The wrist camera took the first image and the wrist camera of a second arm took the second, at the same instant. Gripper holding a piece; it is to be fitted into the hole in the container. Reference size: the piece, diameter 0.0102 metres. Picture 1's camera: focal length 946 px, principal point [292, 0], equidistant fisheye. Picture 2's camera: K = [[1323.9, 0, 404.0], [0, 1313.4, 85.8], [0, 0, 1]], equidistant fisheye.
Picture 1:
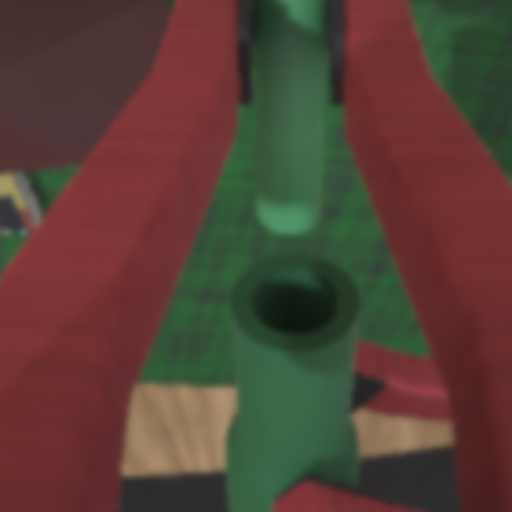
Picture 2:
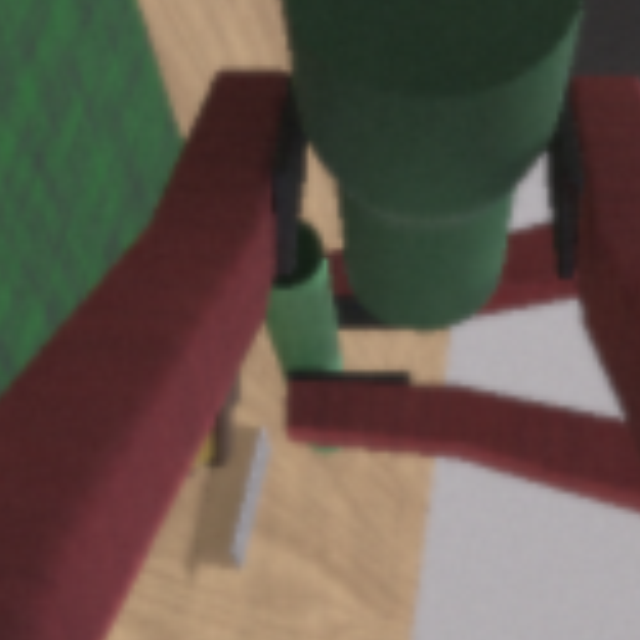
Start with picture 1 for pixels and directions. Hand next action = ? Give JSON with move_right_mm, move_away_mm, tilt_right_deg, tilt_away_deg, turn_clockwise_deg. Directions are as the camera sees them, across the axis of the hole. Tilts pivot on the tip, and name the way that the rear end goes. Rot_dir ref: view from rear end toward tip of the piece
{"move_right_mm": 1.2, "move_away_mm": -17.6, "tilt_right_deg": 0, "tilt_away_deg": 0, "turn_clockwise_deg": 0}
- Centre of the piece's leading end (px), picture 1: [288, 211]
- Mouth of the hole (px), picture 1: [295, 300]
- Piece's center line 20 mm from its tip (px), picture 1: [290, 117]
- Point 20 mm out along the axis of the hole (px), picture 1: [297, 207]
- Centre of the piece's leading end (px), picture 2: [284, 251]
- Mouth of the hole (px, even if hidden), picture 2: [423, 258]
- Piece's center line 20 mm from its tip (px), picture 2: [296, 304]
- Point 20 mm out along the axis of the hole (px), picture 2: [421, 310]
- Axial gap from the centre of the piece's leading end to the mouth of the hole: 2 mm
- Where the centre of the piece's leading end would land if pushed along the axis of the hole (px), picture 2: [283, 246]
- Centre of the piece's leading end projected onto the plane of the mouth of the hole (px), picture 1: [288, 219]
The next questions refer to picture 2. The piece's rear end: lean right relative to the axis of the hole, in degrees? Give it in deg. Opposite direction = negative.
0
